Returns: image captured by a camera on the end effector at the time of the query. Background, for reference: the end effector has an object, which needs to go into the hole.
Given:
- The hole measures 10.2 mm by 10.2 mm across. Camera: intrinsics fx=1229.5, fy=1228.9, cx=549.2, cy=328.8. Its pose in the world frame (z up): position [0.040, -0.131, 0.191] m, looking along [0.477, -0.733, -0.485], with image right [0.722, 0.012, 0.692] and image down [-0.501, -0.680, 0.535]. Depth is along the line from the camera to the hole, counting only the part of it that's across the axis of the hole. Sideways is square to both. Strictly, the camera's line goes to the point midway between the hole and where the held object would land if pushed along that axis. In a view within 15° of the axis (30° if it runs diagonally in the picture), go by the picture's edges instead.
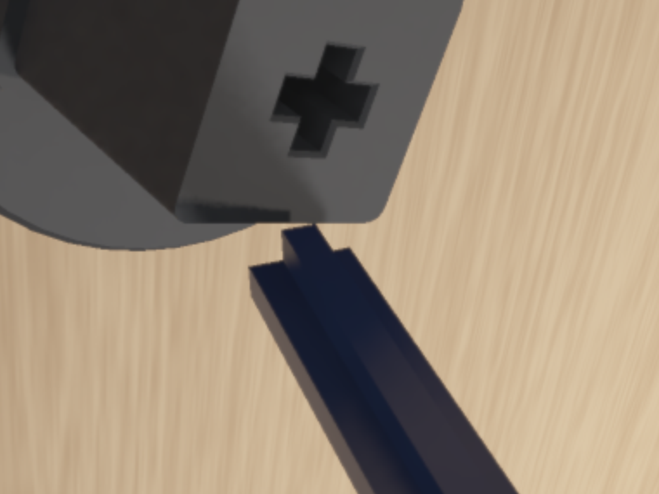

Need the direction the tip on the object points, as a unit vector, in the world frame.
[0.28, -0.16, -0.95]
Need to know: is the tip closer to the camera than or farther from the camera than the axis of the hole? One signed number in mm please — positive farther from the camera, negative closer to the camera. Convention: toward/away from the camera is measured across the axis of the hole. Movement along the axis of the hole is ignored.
10
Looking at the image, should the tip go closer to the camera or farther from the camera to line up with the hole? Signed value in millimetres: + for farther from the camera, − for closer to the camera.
-10
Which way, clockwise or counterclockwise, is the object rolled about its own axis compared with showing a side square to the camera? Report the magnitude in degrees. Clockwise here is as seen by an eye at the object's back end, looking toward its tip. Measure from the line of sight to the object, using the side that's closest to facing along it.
23° clockwise
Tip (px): (299, 269)
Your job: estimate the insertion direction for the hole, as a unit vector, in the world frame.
[0.00, 0.00, -1.00]
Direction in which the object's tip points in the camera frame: [-0.45, -0.54, 0.71]
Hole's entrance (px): (326, 102)
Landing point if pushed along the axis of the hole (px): (289, 260)
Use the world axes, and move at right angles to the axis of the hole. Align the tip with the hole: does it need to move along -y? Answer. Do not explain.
No
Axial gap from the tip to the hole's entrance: 2 mm
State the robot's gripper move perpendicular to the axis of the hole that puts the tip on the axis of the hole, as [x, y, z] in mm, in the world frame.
[6.6, 15.1, 0.0]
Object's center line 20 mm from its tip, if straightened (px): (436, 387)
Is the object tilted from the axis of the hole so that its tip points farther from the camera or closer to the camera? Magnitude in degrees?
17° farther
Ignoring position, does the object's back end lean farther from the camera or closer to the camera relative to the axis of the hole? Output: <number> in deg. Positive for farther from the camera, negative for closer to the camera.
-17
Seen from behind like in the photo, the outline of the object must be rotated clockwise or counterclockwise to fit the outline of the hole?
clockwise
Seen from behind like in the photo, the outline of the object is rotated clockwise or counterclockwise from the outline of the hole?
counterclockwise
